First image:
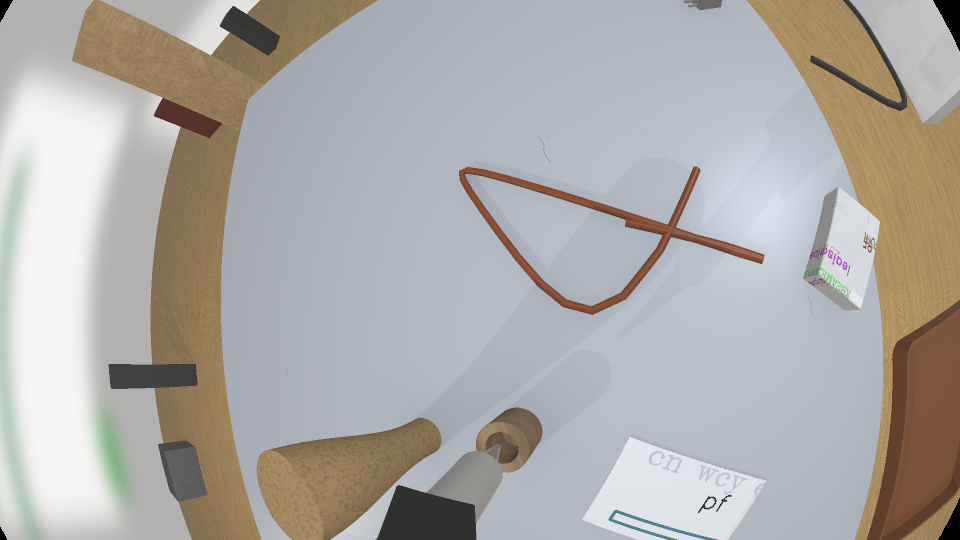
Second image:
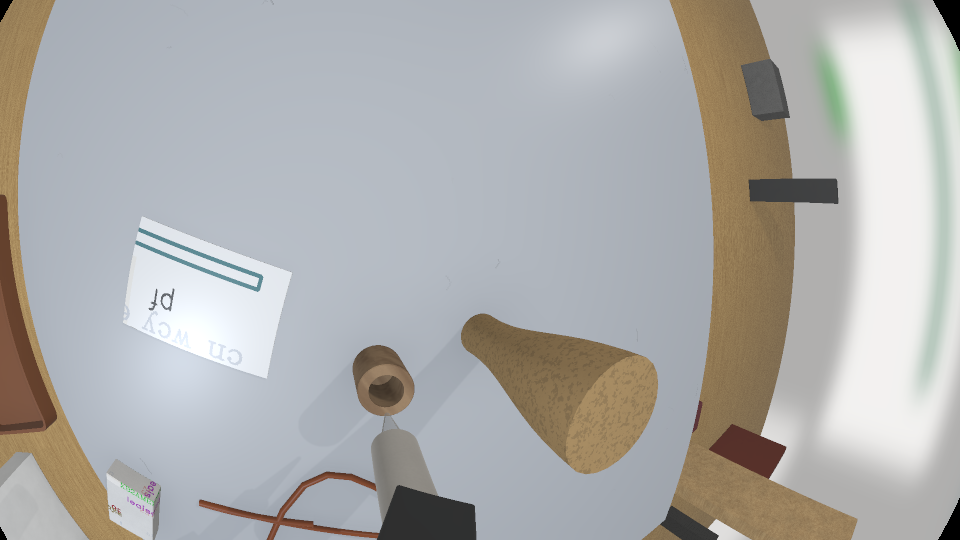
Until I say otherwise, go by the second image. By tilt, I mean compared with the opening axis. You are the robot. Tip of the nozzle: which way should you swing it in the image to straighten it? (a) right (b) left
b
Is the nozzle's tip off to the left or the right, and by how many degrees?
The right, 4°
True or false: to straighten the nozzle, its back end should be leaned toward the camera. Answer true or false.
false
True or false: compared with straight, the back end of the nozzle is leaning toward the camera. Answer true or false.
true
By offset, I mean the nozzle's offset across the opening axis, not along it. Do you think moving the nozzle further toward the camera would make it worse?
No
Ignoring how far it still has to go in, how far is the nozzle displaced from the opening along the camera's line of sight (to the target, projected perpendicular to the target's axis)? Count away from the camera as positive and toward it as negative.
+4.7 mm
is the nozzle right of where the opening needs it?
no
